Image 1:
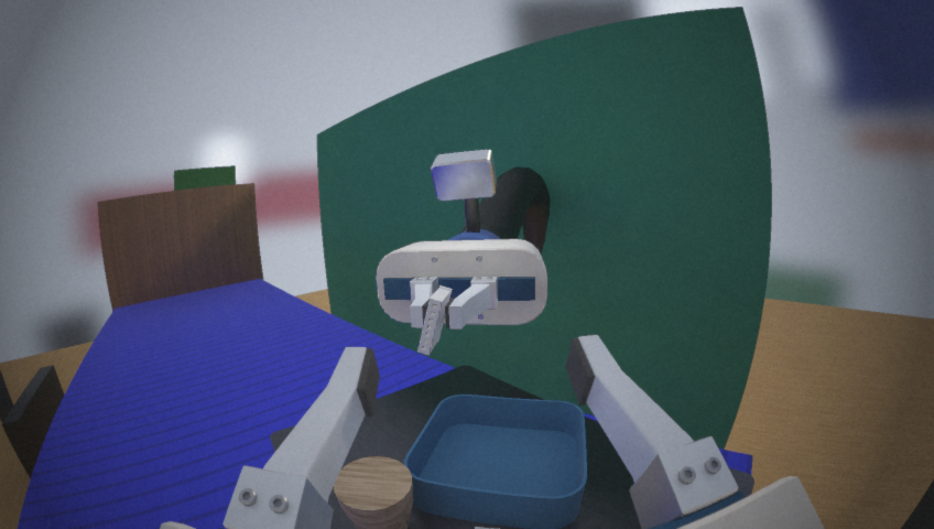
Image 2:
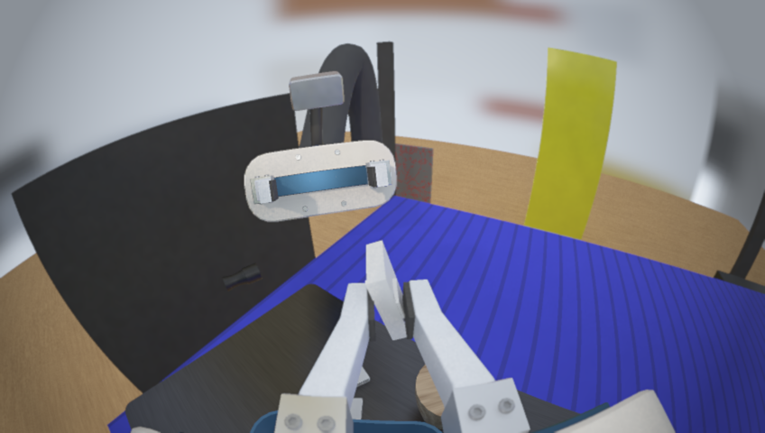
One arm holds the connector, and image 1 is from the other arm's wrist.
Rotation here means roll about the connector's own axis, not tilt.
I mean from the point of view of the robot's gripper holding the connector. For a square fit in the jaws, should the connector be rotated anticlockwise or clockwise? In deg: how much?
16.5 degrees clockwise
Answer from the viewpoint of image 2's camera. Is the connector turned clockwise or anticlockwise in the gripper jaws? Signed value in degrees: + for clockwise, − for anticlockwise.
-16.5
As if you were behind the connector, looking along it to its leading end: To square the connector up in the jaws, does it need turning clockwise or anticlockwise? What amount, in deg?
16.5 degrees clockwise
